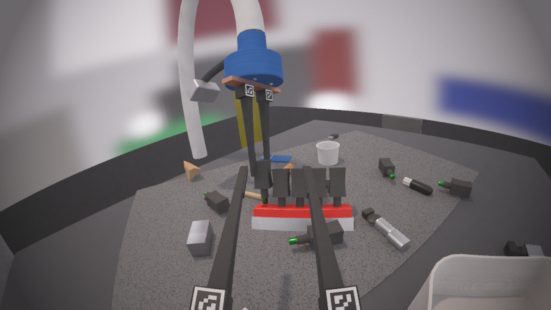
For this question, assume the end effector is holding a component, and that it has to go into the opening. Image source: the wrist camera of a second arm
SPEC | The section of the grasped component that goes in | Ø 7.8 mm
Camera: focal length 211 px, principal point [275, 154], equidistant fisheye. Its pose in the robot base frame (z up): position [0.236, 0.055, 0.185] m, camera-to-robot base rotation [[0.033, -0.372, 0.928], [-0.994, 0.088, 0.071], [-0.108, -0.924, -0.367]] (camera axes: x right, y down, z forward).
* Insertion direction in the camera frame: [0.03, 1.00, -0.02]
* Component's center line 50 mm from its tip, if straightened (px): [264, 167]
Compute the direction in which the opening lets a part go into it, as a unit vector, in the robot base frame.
[-0.39, 0.06, -0.92]
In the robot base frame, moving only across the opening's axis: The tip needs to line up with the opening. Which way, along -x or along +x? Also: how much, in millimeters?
Hard to tell from this view: somewhere between 19 mm -x and 7 mm +x. A closer look or another angle would help.
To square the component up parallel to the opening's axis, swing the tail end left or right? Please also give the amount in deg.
Right, 3.4°
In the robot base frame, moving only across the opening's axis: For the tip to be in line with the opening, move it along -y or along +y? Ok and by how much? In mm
+y, 1 mm
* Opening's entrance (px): [264, 206]
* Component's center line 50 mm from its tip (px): [262, 167]
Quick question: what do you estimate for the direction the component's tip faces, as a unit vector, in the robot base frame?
[-0.33, 0.01, -0.94]
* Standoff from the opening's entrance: 3 mm
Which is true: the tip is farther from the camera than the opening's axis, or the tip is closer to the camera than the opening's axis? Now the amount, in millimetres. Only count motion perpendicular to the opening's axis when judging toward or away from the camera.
Can't tell exactly from this view: somewhere between 5 mm closer and 21 mm farther. I'd look again from closer, or from another side.
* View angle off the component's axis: 75.0°
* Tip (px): [265, 203]
